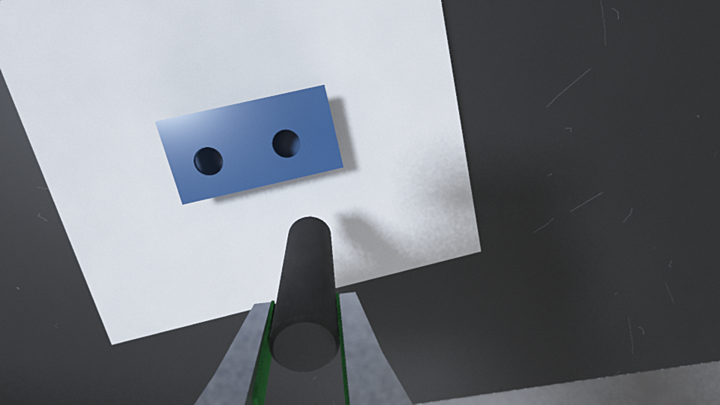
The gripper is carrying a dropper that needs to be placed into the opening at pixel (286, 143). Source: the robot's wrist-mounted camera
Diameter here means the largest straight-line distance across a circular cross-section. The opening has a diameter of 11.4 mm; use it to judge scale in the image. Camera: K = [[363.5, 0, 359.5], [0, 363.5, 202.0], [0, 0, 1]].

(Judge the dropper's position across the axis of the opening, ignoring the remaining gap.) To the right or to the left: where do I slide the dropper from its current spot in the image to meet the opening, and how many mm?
To the left, 9 mm

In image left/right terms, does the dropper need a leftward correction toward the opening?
Yes

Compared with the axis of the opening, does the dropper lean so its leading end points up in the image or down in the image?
Up

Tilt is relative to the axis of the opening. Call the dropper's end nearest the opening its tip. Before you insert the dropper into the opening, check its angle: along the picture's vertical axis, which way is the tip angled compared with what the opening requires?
Up

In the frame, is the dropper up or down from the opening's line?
It's down from the line in the frame.

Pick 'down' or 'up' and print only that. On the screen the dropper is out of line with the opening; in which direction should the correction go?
up

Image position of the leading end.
(310, 217)

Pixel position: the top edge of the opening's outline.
(285, 129)

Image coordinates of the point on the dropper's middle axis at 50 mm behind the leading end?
(307, 287)

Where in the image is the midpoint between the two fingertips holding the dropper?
(306, 305)

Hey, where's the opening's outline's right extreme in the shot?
(300, 143)

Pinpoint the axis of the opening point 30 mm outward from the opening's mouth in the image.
(277, 146)

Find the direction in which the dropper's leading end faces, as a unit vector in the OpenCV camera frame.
[-0.11, -0.34, 0.93]

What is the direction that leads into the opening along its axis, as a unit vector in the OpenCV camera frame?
[-0.10, -0.18, 0.98]

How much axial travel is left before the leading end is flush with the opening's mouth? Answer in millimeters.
Can't tell exactly from nearly end-on: roughly 0 to 12 mm. A look from the side would settle it.

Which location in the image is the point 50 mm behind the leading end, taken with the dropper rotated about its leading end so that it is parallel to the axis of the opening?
(305, 259)

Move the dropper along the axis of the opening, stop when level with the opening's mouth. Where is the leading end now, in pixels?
(311, 213)

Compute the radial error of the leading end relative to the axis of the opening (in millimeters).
31 mm
